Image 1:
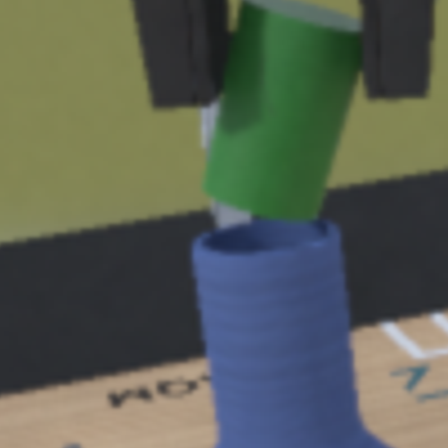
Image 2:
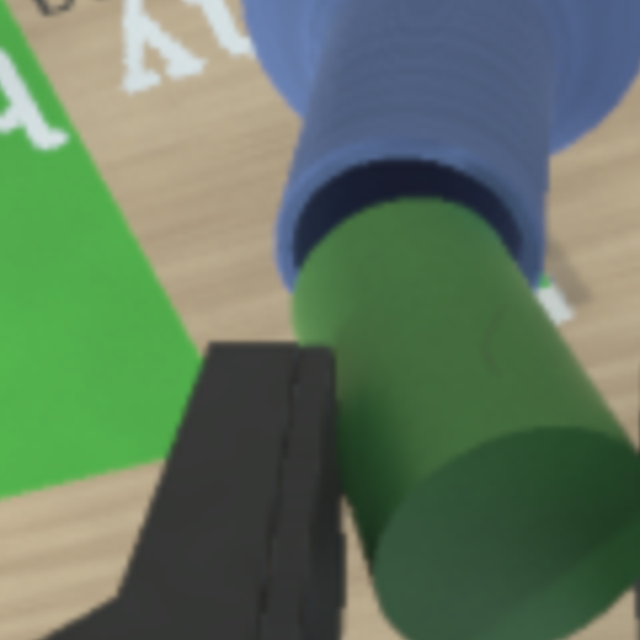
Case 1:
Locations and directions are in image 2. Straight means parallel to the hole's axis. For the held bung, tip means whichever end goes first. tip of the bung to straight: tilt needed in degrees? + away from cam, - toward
-3.9°
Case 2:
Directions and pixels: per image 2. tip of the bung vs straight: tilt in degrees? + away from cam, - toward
+3.9°
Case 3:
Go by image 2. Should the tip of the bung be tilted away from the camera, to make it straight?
No
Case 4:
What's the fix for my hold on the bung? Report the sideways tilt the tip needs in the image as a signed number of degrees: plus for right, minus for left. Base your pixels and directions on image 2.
20.6°
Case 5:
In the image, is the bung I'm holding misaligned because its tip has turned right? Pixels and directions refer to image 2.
No
